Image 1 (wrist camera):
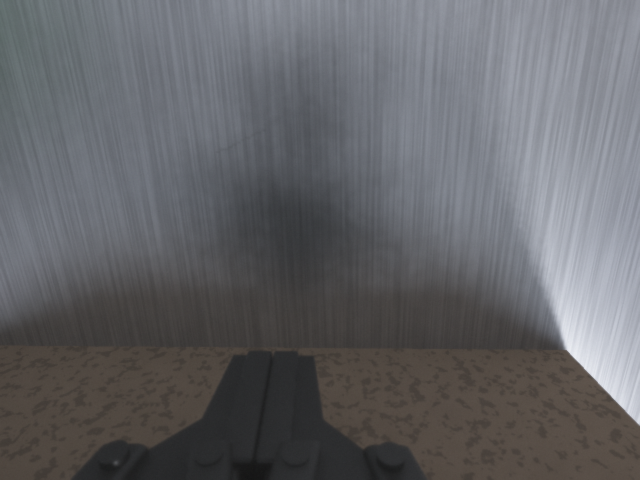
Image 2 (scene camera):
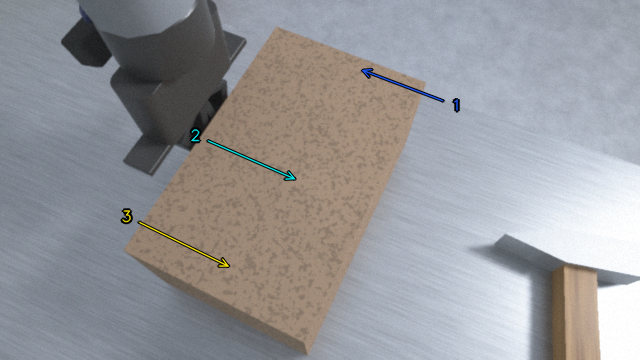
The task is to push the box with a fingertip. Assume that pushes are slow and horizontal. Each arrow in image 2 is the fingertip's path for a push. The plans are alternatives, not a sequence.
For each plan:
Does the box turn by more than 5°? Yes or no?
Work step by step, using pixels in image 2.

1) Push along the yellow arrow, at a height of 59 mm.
Center of mass: (291, 186)
Path: (139, 222) to (227, 265)
Looking along the push, its line passes 82 mm right of the center of mass.
Pushing on the right turns it counterclockwise.
Answer: Yes

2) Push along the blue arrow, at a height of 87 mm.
Center of mass: (291, 186)
Path: (443, 100) to (362, 70)
Looking along the push, its line passes 105 mm right of the center of mass.
Pushing on the right turns it counterclockwise.
Answer: Yes
